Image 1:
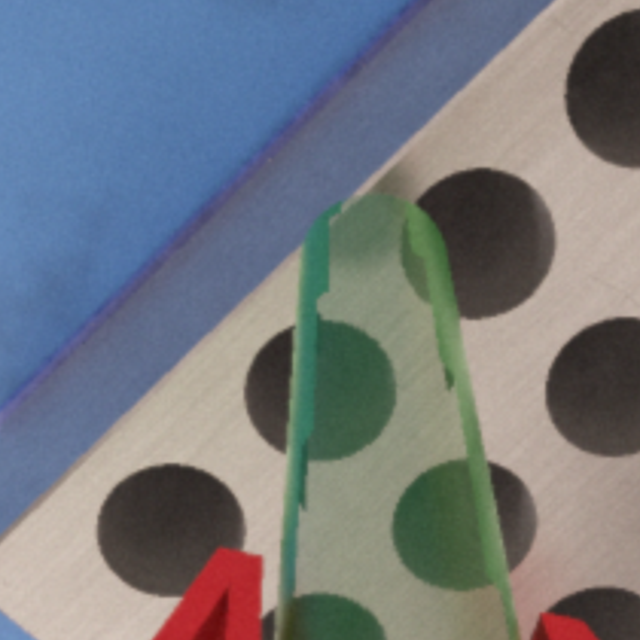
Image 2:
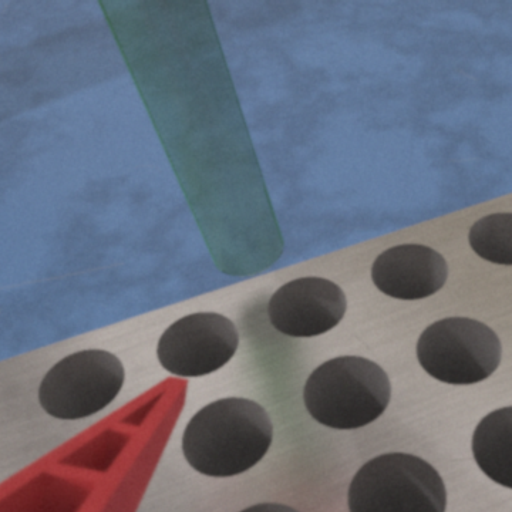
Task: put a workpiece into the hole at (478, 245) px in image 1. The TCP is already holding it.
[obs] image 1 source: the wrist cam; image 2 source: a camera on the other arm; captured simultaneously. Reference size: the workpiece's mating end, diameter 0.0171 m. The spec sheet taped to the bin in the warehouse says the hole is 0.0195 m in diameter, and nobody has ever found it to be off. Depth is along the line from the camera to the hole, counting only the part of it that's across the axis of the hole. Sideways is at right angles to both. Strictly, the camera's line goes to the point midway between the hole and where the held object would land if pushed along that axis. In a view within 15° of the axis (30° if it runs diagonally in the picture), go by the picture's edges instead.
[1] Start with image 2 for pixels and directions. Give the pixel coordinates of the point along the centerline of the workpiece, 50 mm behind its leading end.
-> (173, 53)
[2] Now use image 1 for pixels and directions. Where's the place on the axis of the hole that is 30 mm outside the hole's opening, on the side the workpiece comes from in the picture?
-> (521, 326)
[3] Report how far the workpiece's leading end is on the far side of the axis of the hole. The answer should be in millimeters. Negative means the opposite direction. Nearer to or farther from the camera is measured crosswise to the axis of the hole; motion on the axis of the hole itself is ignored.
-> -7.3
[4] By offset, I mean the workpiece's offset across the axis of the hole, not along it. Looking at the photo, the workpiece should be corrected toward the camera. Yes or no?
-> No
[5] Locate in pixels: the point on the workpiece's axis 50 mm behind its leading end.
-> (384, 443)
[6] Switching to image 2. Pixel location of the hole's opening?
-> (307, 305)
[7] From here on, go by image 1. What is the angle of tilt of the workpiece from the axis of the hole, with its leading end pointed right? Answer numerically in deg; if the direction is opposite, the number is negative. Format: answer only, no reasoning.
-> 4.4
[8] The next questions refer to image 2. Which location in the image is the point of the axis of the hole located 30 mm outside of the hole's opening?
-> (288, 211)
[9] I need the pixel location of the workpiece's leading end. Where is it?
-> (249, 252)
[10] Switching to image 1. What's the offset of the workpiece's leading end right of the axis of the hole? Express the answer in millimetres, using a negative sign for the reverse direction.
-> -12.3
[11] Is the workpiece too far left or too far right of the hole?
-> left
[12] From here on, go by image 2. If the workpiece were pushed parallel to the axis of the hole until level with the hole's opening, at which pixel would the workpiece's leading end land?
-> (259, 286)
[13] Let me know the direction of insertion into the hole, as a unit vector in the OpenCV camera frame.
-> [0.06, 0.61, 0.79]
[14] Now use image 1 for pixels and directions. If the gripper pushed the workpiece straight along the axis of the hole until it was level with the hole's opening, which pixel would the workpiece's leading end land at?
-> (364, 233)
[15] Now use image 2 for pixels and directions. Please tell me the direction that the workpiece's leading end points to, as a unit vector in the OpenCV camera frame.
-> [0.14, 0.62, 0.78]
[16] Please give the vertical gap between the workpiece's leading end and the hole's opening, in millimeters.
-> 11.9 mm
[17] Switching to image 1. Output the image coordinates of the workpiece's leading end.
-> (373, 262)
